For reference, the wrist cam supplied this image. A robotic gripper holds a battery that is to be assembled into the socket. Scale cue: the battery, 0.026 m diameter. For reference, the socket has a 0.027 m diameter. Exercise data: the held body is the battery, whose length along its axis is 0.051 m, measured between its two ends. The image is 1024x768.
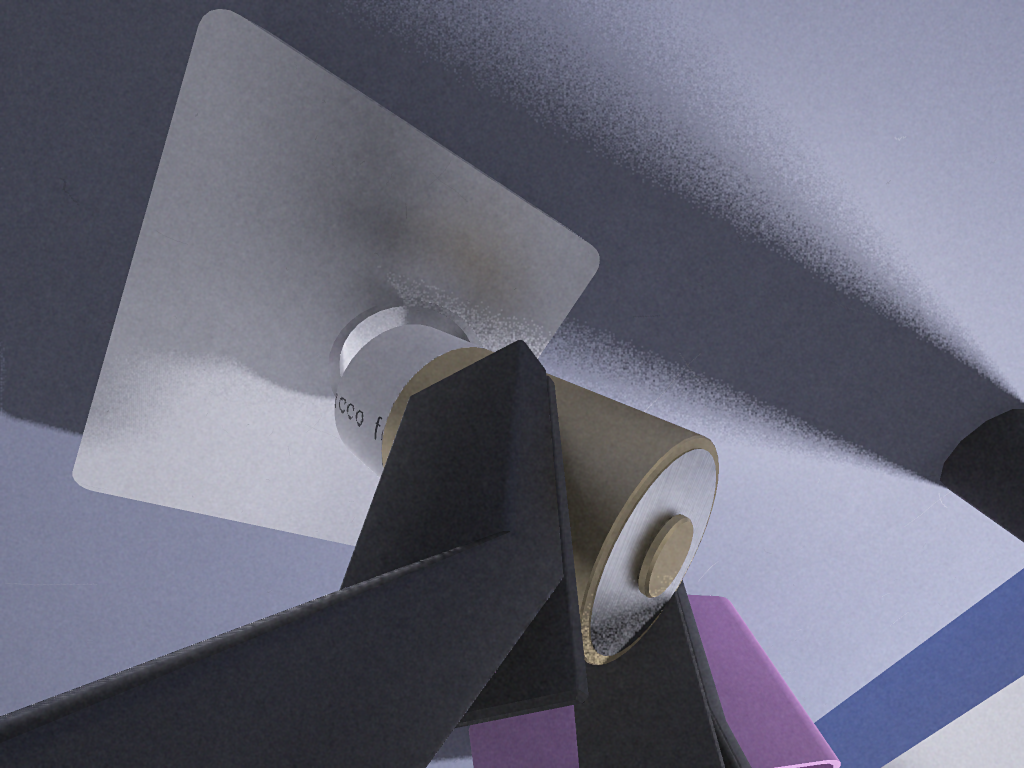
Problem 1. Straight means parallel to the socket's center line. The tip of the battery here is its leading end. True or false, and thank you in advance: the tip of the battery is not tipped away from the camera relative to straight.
False

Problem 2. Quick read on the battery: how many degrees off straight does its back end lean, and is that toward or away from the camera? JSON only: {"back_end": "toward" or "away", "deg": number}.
{"back_end": "toward", "deg": 7}

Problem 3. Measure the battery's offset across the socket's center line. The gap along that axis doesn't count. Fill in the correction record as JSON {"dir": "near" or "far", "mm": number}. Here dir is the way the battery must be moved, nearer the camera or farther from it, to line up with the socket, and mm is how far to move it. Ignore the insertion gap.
{"dir": "far", "mm": 2}

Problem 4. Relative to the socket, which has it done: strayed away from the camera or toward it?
toward

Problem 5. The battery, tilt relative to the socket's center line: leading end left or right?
Left

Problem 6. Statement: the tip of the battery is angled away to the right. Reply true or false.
false

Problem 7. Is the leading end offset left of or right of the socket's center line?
Left

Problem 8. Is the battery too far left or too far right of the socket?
left

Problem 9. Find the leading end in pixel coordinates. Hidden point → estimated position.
(405, 396)

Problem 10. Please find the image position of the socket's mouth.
(410, 373)

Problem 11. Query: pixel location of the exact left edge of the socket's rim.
(339, 377)

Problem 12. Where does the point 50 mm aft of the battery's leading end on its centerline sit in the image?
(660, 552)

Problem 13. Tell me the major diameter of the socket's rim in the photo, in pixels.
138 px

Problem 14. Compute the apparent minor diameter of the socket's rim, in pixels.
117 px

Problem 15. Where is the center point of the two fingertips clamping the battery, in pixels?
(557, 476)

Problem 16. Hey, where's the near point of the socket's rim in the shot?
(405, 310)

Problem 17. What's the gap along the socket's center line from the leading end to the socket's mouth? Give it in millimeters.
12 mm

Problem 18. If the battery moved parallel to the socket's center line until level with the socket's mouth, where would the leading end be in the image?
(403, 363)

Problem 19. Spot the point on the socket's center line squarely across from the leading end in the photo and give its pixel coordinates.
(413, 407)
